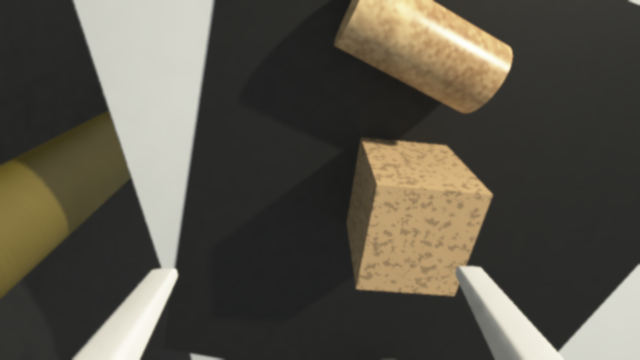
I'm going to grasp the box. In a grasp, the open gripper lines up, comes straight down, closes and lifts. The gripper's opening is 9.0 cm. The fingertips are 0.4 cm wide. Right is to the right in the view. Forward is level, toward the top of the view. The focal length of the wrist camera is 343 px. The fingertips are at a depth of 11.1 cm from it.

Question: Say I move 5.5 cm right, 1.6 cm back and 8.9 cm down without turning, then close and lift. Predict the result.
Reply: It's held firmly, and lifts cleanly.

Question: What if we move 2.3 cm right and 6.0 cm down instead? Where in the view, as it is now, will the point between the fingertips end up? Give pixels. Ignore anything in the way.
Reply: [363, 185]

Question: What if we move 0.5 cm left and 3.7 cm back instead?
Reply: [303, 348]

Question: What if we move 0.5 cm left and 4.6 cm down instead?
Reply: [304, 200]

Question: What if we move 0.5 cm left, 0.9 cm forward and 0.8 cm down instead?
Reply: [301, 233]
